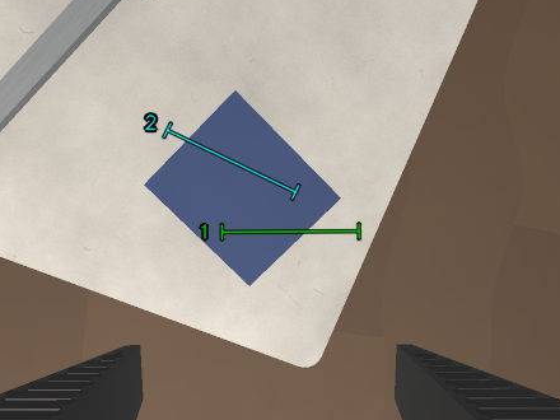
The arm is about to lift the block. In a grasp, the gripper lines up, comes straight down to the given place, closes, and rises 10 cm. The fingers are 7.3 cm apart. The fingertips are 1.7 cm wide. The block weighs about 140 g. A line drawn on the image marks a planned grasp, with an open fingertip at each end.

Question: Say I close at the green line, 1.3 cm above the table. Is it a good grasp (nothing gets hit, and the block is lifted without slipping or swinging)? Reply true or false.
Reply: false
